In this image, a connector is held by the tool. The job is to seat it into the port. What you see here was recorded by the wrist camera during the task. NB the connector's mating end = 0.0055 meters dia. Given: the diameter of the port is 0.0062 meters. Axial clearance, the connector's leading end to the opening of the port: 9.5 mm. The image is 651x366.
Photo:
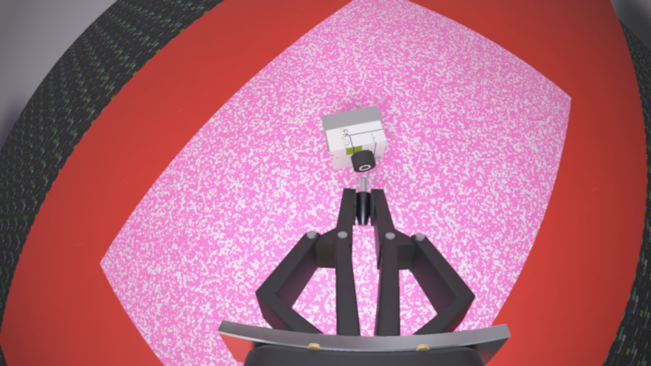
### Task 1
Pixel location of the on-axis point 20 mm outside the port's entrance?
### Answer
(371, 193)
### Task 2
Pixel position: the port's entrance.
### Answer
(364, 167)
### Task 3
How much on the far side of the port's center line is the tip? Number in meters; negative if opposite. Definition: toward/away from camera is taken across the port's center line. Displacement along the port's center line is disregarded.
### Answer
-0.0049
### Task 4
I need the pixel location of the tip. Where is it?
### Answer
(363, 178)
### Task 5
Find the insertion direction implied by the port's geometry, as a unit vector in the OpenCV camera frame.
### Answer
[-0.18, -0.92, 0.35]
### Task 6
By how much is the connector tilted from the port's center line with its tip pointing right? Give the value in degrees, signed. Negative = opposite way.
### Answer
13
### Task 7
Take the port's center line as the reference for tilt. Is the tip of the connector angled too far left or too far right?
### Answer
Too far right
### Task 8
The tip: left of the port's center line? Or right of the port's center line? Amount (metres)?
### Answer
Left, 0.0029 m
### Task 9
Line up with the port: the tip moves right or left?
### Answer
Right
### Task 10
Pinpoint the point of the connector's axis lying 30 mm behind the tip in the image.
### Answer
(362, 221)
